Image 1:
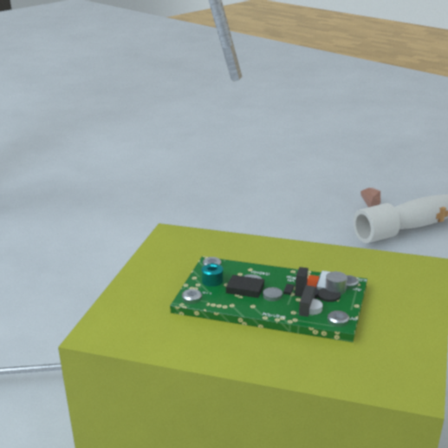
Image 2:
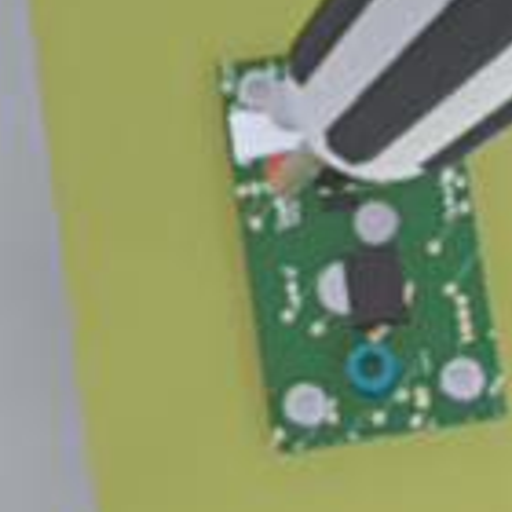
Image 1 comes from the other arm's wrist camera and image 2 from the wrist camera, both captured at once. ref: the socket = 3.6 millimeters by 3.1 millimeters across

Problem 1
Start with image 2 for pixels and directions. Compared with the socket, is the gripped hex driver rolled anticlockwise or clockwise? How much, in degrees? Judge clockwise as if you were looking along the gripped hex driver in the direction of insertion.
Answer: Hard to tell from this view: probably between 10.0° clockwise and 26.0° anticlockwise. A closer look or another angle would help.

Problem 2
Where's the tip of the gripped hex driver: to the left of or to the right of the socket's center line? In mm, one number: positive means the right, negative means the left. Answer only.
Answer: -4.6

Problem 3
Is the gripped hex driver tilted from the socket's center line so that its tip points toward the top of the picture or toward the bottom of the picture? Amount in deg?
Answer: Up, 9.4°

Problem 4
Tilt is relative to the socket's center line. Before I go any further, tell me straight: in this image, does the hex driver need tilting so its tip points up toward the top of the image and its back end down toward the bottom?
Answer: No

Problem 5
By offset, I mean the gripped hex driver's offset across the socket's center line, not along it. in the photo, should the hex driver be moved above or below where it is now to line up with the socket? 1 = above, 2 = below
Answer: 2

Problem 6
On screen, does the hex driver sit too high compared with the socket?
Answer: Yes

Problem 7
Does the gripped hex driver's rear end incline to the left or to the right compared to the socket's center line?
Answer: Right

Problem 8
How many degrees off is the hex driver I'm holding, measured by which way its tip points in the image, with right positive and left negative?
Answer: -15.1°
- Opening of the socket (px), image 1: (212, 267)
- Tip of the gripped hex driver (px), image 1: (236, 78)
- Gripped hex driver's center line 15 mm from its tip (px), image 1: (222, 26)
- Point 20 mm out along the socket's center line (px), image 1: (211, 211)
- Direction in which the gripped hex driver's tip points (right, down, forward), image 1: [0.30, 0.70, 0.65]
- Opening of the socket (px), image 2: (369, 365)
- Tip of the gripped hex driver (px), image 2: (280, 186)
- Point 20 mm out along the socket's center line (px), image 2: (356, 330)
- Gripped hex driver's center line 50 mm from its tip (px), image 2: (360, 106)
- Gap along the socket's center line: 59.9 mm
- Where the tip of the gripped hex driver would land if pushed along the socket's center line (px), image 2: (336, 320)
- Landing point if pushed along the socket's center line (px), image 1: (235, 265)

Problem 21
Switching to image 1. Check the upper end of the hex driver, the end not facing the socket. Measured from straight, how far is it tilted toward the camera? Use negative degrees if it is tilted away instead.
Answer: 9.7°
